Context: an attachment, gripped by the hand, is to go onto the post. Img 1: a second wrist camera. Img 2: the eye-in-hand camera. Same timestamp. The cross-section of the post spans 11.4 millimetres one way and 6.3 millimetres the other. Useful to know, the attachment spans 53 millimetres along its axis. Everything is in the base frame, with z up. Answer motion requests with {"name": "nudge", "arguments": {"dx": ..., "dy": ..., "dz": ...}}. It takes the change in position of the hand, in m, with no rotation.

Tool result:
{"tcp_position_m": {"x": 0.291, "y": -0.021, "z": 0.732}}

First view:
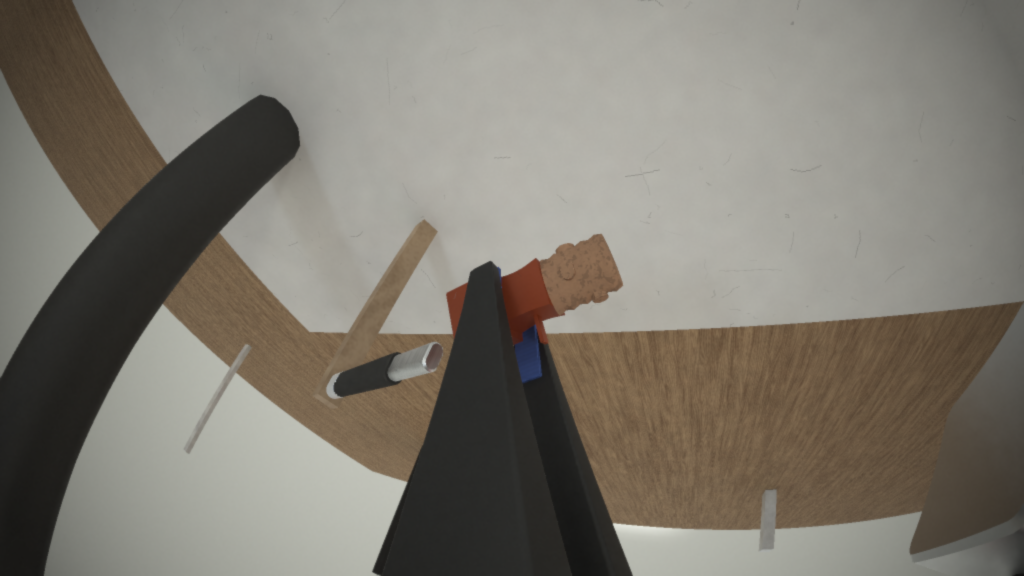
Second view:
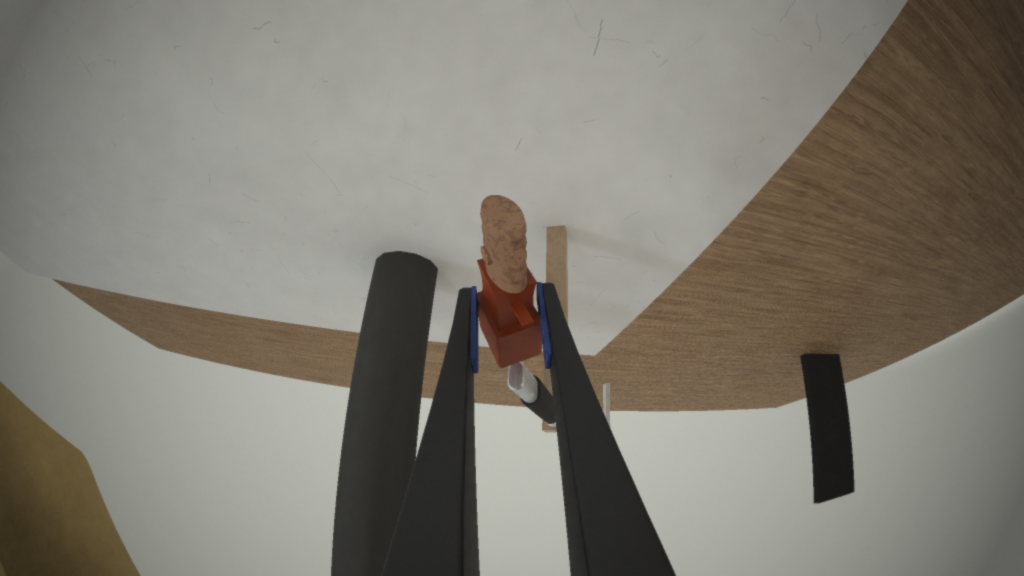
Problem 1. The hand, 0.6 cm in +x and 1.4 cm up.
{"name": "nudge", "arguments": {"dx": 0.006, "dy": 0.000, "dz": 0.014}}
